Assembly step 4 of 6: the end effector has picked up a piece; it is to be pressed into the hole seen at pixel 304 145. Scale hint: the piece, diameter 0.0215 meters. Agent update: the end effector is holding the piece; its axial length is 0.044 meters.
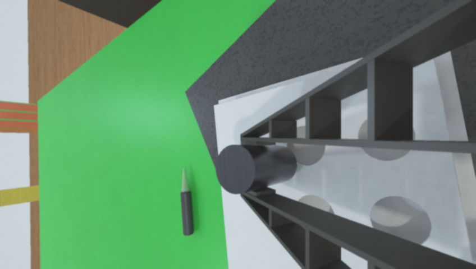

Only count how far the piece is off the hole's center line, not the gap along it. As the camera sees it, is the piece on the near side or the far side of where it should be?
the far side
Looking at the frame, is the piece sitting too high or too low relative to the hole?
Too low
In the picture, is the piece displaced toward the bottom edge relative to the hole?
Yes
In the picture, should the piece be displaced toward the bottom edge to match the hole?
No
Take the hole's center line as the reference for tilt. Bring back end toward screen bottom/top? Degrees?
Toward screen bottom, 2°
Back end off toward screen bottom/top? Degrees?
Toward screen top, 2°
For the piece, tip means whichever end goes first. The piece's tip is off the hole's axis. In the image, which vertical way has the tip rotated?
Down
